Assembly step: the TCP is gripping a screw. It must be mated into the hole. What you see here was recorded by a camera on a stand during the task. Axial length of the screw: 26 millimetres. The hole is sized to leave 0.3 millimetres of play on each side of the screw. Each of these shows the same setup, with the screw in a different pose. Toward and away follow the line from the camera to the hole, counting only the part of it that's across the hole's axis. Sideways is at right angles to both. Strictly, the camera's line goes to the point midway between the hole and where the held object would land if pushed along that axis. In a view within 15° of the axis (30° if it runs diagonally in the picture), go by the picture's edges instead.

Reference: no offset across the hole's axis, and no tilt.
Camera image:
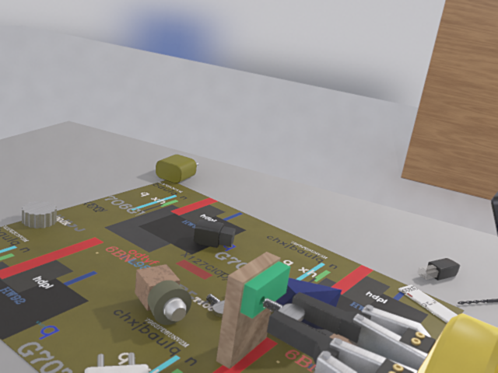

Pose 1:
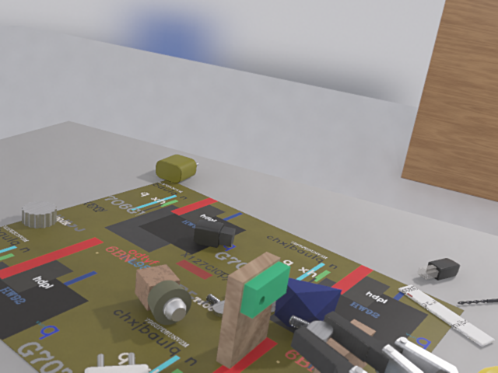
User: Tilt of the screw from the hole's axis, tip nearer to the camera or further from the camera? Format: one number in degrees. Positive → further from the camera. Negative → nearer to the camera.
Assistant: -1.3
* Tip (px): (291, 320)
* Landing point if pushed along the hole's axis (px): (260, 304)
